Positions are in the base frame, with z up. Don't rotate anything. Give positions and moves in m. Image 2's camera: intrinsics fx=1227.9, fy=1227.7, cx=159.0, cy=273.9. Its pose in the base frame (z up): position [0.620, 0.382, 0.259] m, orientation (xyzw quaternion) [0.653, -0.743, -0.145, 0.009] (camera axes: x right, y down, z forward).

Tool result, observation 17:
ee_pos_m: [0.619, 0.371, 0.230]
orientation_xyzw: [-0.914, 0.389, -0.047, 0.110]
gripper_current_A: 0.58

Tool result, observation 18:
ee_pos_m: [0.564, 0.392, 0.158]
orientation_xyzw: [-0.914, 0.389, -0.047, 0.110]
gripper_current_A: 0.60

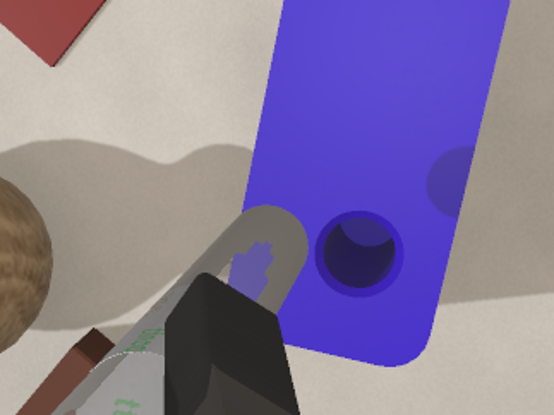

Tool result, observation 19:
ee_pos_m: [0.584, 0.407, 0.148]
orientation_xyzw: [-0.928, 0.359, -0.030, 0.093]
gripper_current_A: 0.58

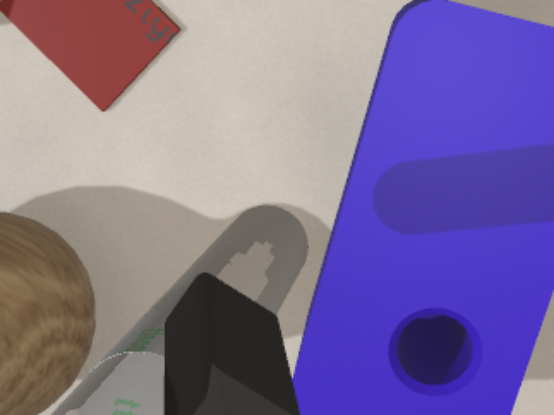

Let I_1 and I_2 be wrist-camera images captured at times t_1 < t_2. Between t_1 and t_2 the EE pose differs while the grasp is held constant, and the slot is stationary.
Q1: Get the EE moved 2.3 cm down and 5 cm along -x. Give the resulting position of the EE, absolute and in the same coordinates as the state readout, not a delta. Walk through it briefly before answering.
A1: Now at [0.584, 0.407, 0.148]
Move by [-0.050, 0.000, -0.023]
x: 0.584 - 0.050 = 0.534
y: 0.407 + 0.000 = 0.407
z: 0.148 - 0.023 = 0.125
Answer: [0.534, 0.407, 0.125]
